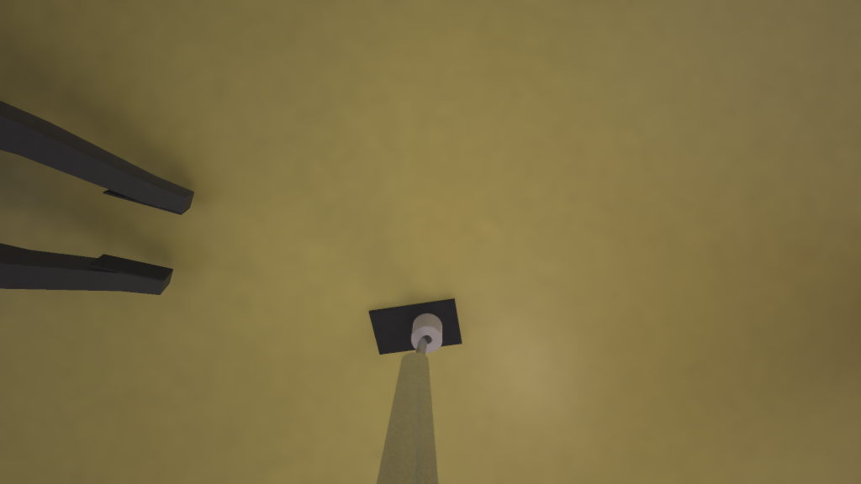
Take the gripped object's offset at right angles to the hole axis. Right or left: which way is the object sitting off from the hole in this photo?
left
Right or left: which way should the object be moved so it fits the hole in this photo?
right
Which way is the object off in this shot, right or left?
It's off to the left.
